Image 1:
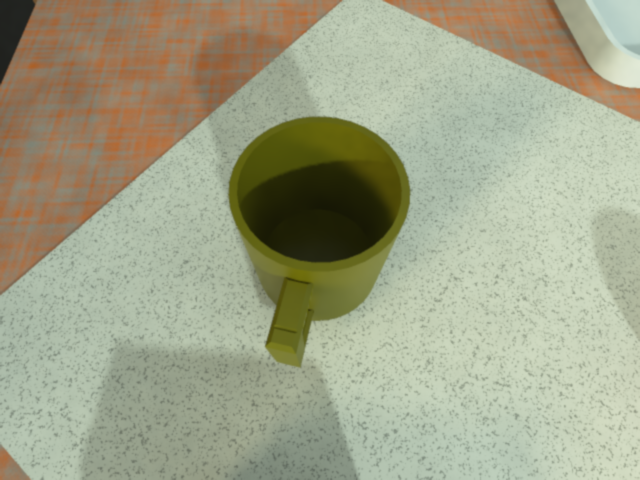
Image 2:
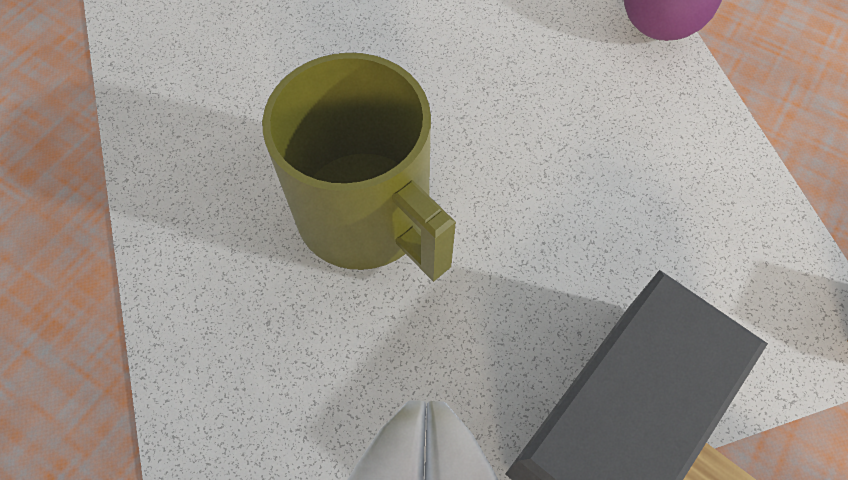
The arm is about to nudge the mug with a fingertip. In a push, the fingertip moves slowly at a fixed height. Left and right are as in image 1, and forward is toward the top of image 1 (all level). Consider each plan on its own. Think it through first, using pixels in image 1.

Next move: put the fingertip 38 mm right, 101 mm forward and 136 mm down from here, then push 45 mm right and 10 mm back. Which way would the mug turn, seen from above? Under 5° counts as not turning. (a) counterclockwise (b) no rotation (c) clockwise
Center of mass: (315, 246)
Path: (202, 252) to (290, 271)
Looking along the push, its line passes 16 mm right of the center of mass.
Pushing on the right turns it counterclockwise.
Answer: a

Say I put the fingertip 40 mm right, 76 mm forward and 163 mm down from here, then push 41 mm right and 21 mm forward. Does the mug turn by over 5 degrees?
Center of mass: (315, 246)
Path: (214, 312) to (289, 277)
Looking along the push, its line passes 1 mm left of the center of mass.
That leaves almost no lever to turn it.
Answer: No

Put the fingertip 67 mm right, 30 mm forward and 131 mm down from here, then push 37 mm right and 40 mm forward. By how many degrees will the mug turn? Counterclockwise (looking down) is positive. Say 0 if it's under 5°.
Center of mass: (315, 246)
Path: (245, 404) to (331, 311)
Looking along the push, its line passes 29 mm right of the center of mass.
Pushing on the right turns it counterclockwise.
Answer: 17
